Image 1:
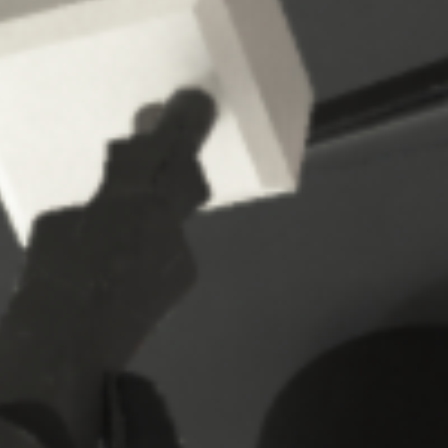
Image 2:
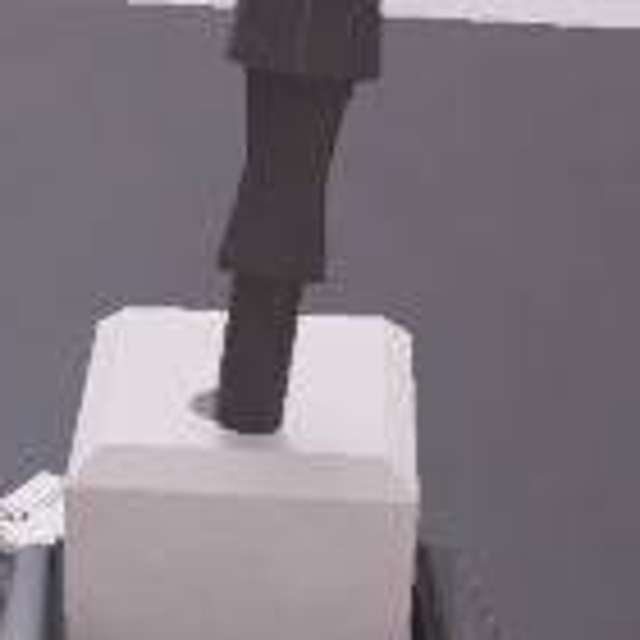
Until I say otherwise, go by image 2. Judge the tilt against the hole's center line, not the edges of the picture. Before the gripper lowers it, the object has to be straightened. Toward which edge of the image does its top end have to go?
Left

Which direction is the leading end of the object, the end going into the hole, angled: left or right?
left

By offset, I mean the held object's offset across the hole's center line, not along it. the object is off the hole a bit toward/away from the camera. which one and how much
toward, 3 mm

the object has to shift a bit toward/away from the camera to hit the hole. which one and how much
away, 3 mm

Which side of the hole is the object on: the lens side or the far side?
the lens side

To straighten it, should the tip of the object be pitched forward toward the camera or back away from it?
The tip should be pitched back away from the camera.

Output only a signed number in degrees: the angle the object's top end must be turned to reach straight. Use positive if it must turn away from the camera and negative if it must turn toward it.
-5

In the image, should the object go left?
Yes

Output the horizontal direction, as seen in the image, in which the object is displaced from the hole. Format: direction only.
right

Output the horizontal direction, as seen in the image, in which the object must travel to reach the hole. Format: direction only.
left
